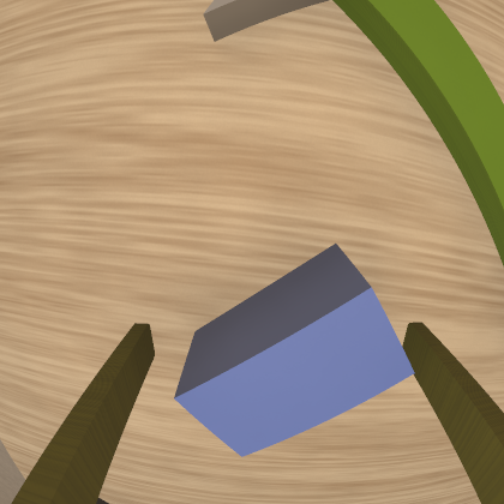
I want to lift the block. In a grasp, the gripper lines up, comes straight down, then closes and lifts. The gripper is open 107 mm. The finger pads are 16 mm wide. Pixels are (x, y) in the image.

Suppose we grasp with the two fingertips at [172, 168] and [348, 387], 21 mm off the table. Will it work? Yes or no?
Yes
